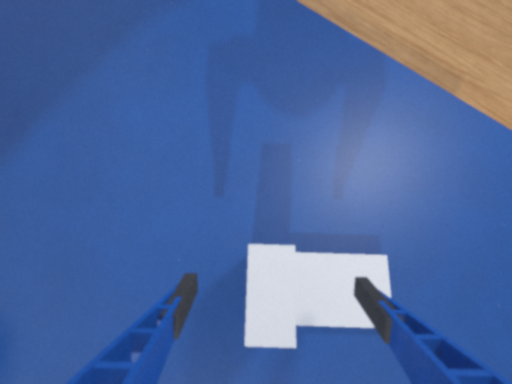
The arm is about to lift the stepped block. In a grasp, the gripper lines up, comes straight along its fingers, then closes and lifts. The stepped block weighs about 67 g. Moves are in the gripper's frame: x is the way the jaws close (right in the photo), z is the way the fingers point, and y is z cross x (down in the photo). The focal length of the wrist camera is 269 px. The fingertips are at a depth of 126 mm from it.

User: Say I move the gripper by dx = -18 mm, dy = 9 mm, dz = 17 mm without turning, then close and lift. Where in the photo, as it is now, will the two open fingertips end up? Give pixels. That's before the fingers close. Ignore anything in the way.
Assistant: [171, 283] and [307, 286]

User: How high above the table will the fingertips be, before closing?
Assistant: 26 mm

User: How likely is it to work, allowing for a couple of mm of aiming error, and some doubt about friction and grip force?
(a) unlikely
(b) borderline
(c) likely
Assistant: c
